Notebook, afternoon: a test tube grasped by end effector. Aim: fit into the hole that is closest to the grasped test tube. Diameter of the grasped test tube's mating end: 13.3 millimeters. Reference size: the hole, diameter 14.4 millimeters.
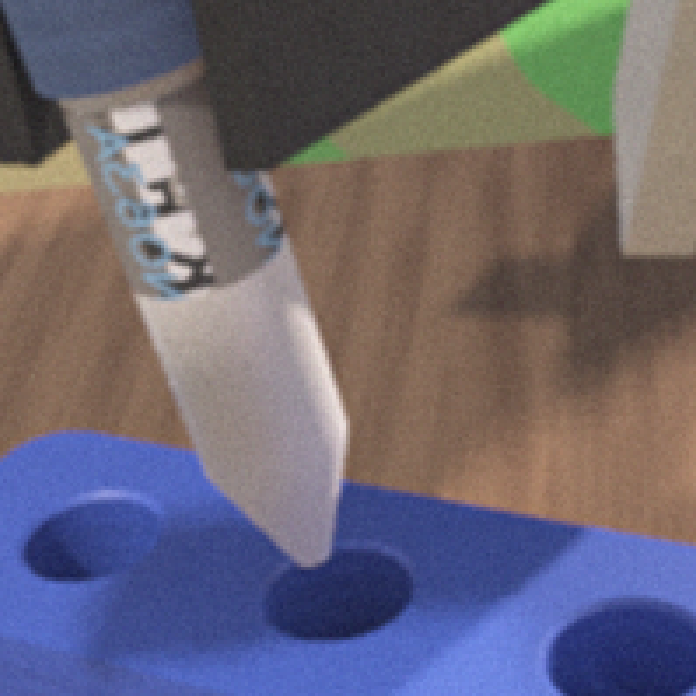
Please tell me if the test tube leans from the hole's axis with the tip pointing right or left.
Right
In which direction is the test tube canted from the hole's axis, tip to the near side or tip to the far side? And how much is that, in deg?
3° to the near side
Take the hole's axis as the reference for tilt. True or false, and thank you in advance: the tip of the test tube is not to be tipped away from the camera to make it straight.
False
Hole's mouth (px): (337, 588)
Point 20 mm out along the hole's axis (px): (301, 407)
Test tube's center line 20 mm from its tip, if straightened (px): (273, 366)
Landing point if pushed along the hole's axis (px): (320, 591)
